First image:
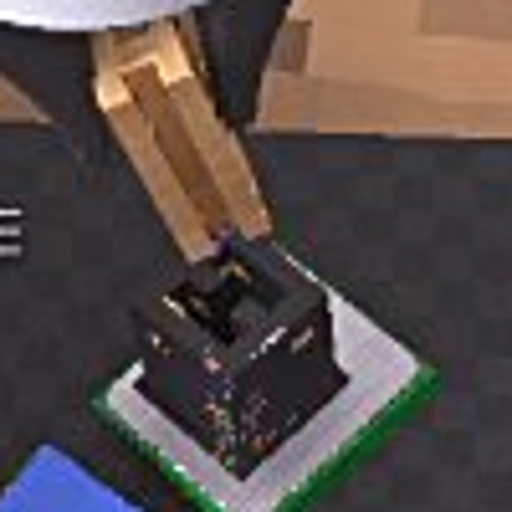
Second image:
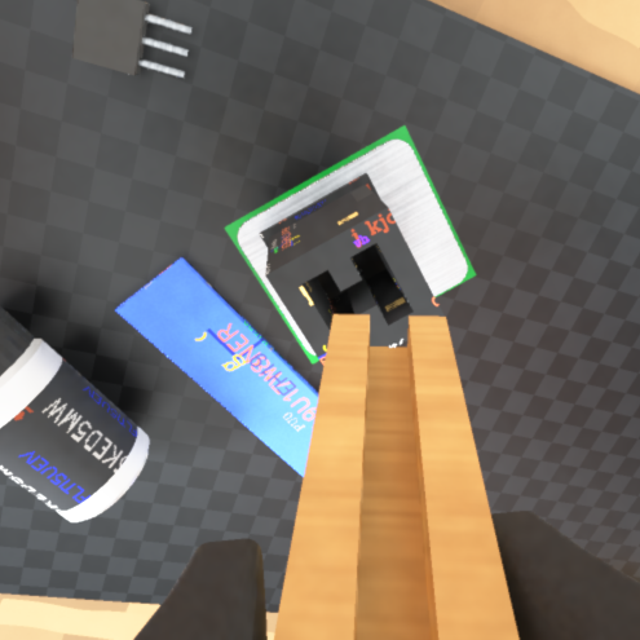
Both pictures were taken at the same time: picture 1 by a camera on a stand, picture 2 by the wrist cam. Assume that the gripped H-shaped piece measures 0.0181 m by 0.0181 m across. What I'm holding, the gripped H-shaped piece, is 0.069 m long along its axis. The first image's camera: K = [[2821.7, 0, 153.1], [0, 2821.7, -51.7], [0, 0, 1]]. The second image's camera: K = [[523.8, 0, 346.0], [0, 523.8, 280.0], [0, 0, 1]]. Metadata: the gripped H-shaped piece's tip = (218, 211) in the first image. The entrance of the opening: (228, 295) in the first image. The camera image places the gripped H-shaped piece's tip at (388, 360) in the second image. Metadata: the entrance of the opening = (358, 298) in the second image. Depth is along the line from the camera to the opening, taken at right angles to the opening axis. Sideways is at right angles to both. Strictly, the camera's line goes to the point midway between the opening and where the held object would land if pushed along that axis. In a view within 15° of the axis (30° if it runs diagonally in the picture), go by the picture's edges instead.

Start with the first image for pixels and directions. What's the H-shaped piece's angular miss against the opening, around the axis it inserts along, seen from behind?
28 degrees clockwise
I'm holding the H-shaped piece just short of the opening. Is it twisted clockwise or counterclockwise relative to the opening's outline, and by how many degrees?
Clockwise, 28 degrees.
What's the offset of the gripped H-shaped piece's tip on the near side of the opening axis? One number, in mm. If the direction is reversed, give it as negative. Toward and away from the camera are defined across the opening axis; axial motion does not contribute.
-0.3
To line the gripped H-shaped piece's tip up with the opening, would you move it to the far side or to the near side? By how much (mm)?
0.3 mm to the near side
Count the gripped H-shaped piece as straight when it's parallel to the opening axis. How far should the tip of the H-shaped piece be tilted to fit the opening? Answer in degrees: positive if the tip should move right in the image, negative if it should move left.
-9°
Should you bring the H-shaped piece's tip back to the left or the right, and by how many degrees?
The left, 9°
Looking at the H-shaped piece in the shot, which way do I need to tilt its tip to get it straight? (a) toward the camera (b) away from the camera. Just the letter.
a
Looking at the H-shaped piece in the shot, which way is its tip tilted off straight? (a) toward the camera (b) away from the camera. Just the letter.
b
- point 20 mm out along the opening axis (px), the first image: (219, 242)
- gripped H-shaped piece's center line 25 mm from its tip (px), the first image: (189, 156)
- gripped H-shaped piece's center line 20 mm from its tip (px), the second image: (389, 442)
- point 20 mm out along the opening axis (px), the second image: (373, 335)
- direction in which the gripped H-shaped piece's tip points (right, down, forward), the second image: [0.06, -0.41, 0.91]
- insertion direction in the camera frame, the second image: [-0.11, -0.32, 0.94]
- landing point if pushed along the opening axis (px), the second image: (362, 297)
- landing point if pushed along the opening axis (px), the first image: (231, 293)
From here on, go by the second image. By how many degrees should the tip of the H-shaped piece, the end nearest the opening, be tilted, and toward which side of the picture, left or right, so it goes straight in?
12° to the left
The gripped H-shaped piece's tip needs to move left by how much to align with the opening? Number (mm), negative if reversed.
0.8
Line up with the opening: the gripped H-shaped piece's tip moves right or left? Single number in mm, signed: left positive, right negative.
0.8
